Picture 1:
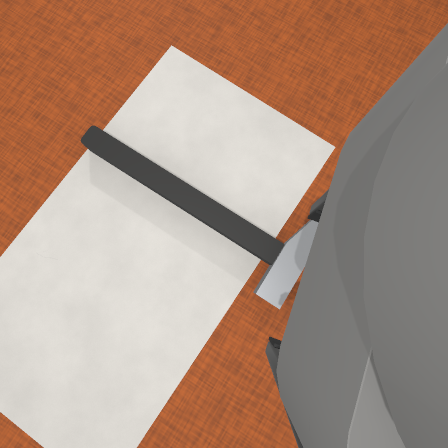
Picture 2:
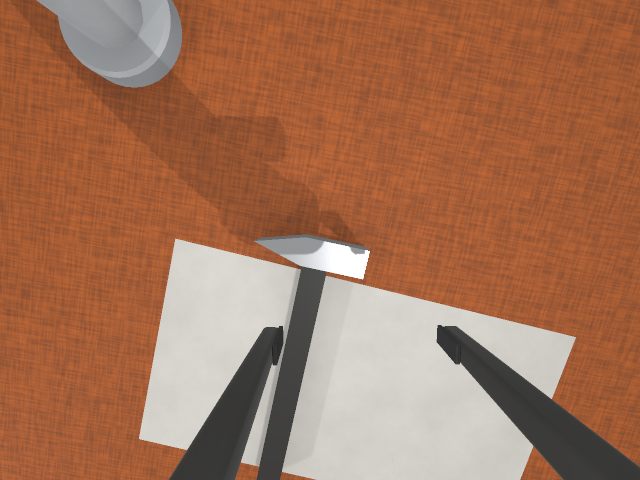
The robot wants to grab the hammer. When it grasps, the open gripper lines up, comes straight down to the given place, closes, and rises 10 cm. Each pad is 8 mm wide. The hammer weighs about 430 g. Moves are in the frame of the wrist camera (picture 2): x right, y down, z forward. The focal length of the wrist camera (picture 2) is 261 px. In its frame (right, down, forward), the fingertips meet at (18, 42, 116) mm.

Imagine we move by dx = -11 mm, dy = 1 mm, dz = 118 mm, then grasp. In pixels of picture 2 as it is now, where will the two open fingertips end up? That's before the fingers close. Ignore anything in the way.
(289, 287) and (365, 287)

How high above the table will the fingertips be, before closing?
16 mm

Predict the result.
It's held firmly, and lifts cleanly.
